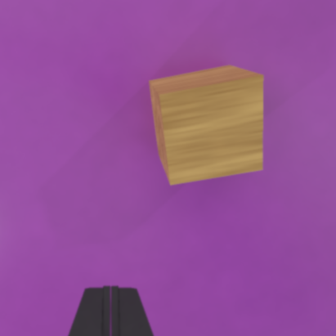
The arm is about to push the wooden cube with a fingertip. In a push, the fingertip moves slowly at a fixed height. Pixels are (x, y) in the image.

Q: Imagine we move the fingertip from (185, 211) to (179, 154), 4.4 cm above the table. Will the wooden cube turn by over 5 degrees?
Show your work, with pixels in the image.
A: In the image, it goes mostly up.
The center of mass is at (201, 121). Projected to the push's height, it's at (210, 130).
The push's line passes left of the center of mass.
Pushing up, left of the center of mass, turns it clockwise.
Answer: Yes.
